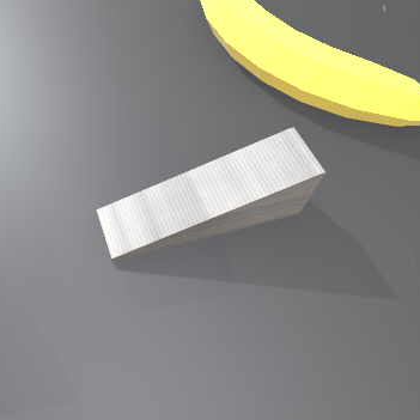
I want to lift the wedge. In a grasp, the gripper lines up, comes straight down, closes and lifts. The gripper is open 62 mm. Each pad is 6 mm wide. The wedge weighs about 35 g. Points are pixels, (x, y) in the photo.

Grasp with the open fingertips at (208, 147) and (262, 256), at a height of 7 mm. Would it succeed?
Yes
